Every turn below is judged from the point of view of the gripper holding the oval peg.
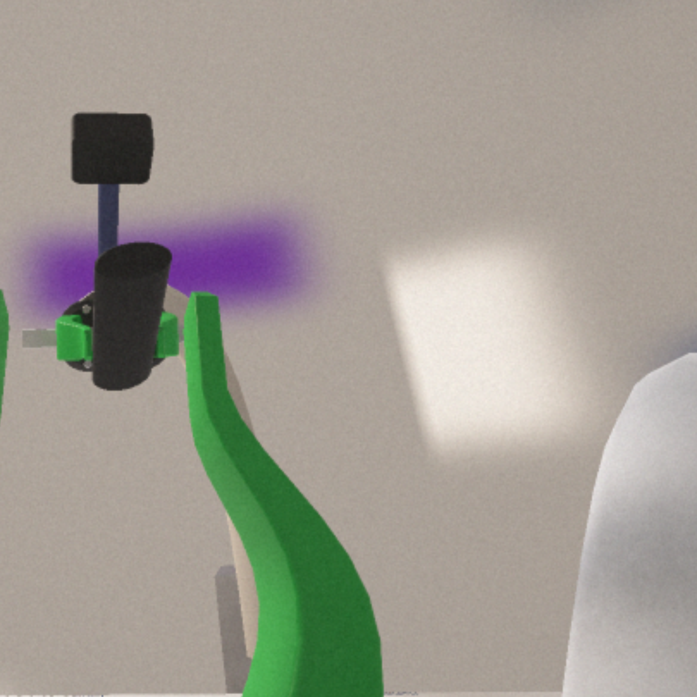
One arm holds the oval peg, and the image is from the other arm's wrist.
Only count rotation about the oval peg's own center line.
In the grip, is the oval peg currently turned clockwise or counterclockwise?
clockwise
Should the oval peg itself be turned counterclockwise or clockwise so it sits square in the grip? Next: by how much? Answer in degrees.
counterclockwise, 12 deg
